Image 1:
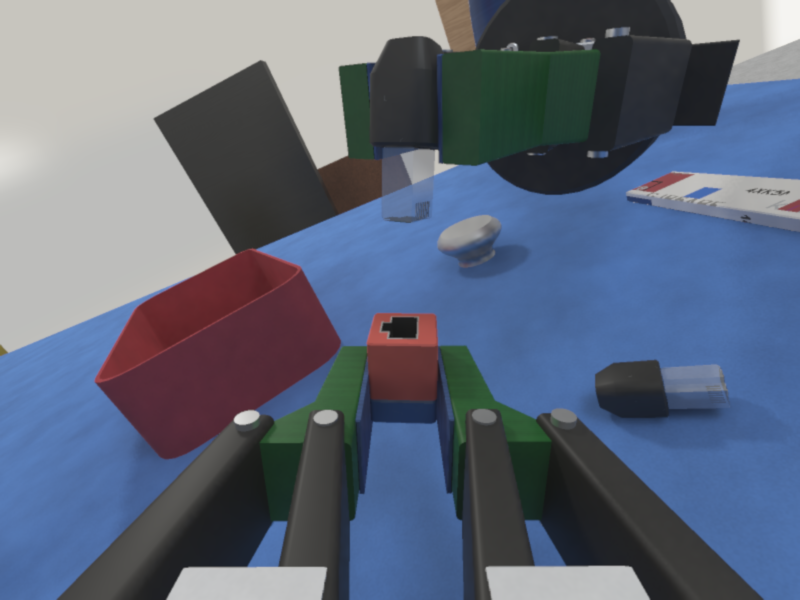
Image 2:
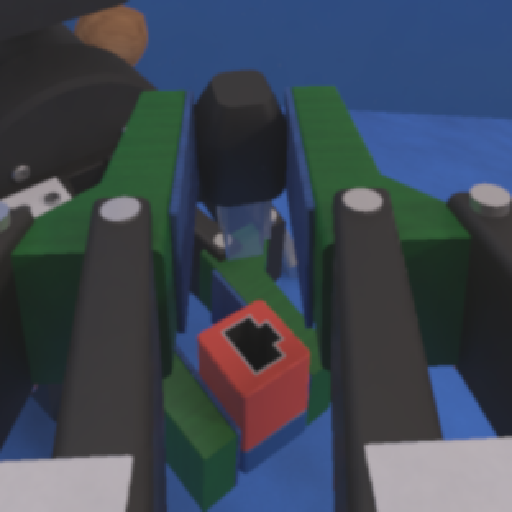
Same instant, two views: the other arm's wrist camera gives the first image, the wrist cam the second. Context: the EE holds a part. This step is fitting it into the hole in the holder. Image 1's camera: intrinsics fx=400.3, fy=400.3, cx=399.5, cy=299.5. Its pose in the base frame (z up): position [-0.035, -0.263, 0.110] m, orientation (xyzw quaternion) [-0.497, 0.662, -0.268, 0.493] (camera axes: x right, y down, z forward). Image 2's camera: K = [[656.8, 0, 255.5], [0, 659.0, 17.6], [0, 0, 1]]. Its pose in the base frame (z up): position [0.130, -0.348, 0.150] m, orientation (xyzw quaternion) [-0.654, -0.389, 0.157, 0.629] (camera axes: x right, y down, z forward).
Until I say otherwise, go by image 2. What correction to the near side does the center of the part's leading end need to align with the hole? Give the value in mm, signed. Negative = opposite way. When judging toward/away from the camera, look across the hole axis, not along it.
0.9
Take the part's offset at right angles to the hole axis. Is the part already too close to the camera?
No
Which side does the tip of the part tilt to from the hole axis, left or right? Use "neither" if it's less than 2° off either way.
neither
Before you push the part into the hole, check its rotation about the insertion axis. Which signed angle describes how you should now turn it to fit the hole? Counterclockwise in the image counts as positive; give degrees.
+23°
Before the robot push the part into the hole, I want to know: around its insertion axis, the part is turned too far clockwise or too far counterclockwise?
Too far clockwise
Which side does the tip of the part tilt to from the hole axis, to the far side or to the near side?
Far side
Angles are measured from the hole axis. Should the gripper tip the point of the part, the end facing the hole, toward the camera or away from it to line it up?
Toward the camera
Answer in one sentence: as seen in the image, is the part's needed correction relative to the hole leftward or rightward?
Its needed correction is rightward.
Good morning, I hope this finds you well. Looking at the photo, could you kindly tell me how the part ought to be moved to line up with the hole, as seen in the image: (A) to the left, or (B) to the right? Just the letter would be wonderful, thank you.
B
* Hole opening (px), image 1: (403, 327)
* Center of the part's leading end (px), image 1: (408, 219)
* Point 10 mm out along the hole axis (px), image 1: (403, 291)
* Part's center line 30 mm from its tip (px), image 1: (413, 67)
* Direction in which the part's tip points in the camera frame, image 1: [-0.03, 0.95, 0.31]
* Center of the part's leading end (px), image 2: (239, 234)
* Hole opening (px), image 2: (252, 343)
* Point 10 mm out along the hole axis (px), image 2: (252, 308)
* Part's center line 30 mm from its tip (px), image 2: (240, 107)
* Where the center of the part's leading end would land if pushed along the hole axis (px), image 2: (240, 340)
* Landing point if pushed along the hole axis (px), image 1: (409, 331)
